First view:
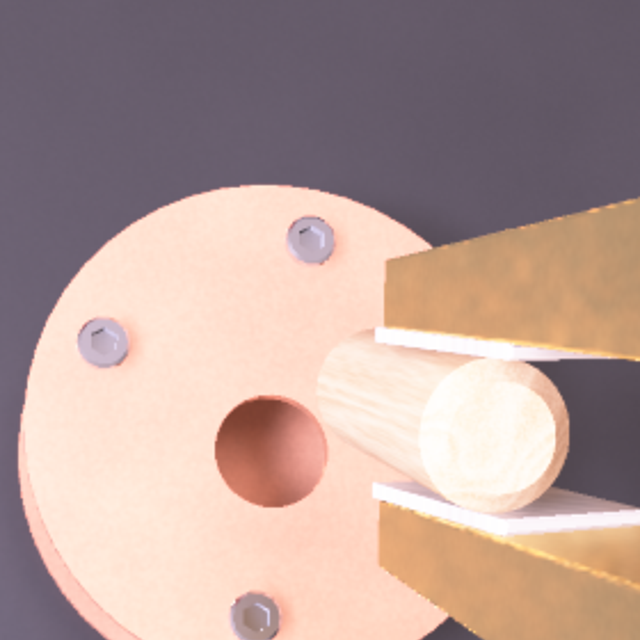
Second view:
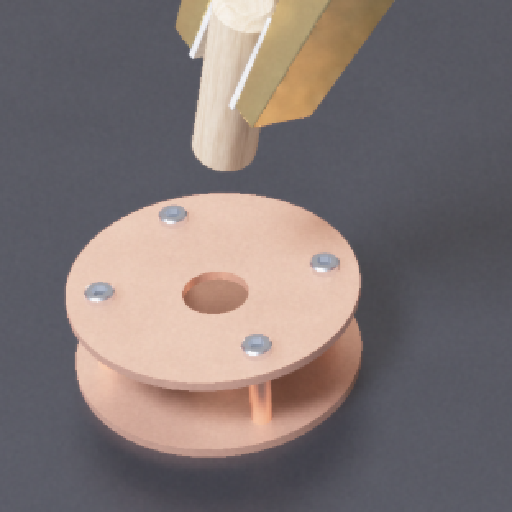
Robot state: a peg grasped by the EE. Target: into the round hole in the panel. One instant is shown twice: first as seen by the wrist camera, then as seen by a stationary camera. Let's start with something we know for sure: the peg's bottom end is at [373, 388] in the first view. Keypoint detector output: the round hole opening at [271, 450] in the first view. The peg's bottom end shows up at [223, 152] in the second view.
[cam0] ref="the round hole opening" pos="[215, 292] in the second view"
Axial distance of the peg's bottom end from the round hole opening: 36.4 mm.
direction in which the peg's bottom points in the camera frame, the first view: [-0.25, -0.09, 0.96]

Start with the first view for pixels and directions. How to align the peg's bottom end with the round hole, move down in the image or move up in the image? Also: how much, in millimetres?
0.6 mm down
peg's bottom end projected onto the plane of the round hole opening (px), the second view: [234, 283]
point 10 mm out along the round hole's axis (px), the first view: [285, 436]

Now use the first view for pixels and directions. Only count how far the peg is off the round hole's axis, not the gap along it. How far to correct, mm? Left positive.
5.1 mm
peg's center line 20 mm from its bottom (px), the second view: [233, 90]
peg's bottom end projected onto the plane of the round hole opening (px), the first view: [310, 448]
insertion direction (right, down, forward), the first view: [-0.24, 0.22, 0.95]

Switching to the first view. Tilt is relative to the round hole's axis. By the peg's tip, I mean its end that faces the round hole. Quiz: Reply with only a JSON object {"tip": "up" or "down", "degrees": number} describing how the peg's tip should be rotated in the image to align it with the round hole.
{"tip": "down", "degrees": 18}
